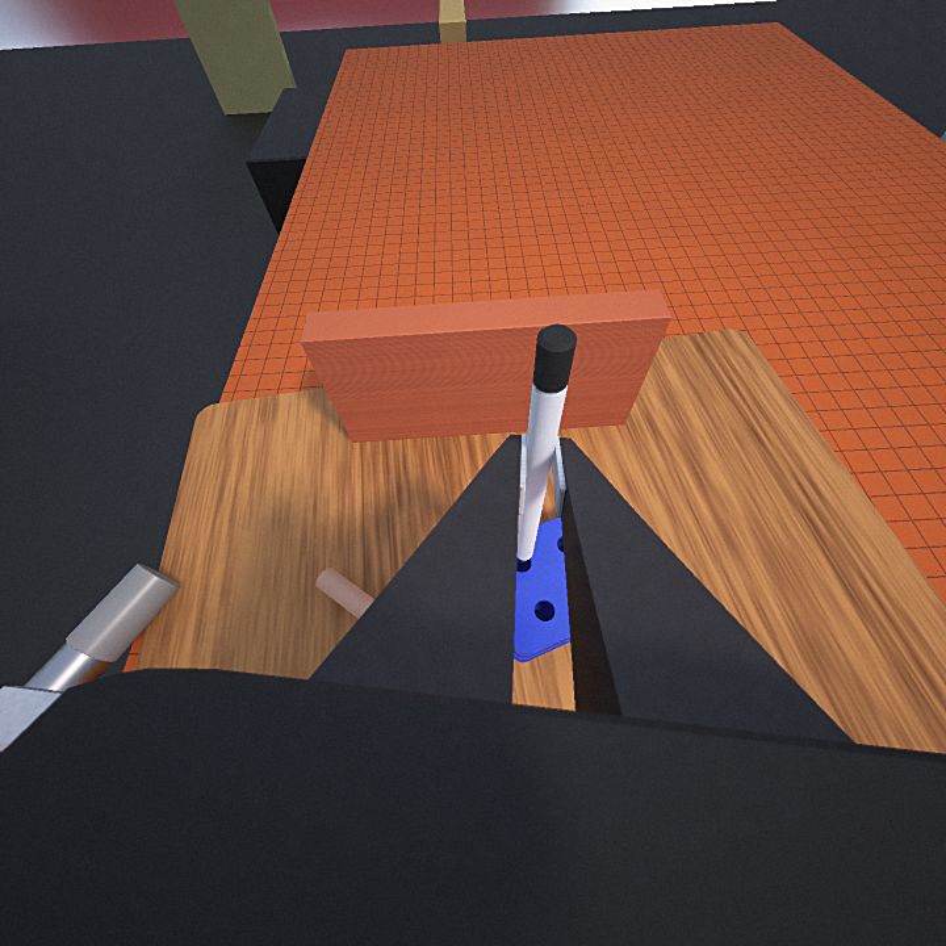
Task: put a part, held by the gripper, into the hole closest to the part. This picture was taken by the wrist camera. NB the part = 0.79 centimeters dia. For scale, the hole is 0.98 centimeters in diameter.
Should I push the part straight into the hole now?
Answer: Yes. It's lined up and straight, so slide it straight in.
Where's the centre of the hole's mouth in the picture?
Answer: (521, 562)
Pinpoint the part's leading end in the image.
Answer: (522, 561)
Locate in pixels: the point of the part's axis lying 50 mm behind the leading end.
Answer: (529, 520)
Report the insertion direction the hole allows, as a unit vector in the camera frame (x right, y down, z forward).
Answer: [0.03, 0.51, 0.86]
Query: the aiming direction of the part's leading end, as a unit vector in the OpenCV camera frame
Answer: [0.04, 0.50, 0.86]
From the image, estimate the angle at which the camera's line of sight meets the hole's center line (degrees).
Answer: 19°
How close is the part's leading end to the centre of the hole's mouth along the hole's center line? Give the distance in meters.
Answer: 0.003 m
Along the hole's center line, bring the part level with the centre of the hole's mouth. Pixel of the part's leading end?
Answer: (522, 563)
